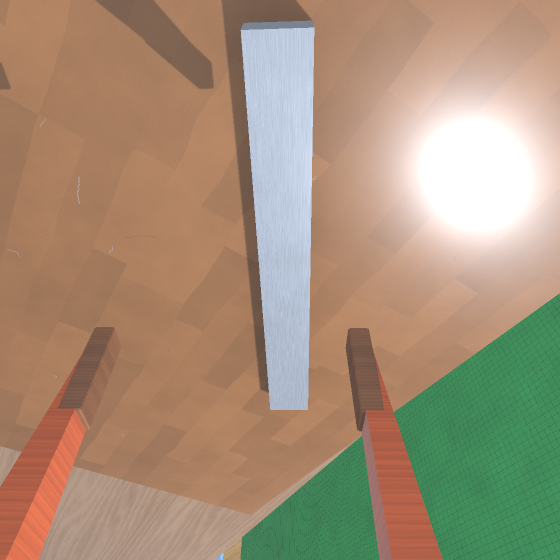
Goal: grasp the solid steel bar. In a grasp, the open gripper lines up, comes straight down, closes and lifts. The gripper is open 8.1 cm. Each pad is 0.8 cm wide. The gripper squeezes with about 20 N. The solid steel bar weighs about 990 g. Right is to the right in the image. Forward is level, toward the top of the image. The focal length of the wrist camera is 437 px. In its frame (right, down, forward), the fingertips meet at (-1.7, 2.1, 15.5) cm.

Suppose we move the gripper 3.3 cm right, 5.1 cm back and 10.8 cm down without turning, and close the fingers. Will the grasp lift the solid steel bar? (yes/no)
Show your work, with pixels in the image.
Open fingertips: (242, 265) and (373, 265)
Their height above the table: 0.3 cm
Way in: clear.
The fingers overlap it by 1.3 cm from their tips.
Width at the pads: 2.9 cm
Once gripped, the pads press on it head-on.
Weight: about 990 g
Center of mass: (285, 272), 0.2 cm horizontally from the middle of where it's gripped
The pads can hold that.
Answer: yes

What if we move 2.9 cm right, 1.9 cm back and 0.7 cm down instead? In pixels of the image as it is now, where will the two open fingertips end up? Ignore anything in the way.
(208, 358) and (414, 359)

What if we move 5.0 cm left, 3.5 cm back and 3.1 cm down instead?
(48, 339) and (224, 339)
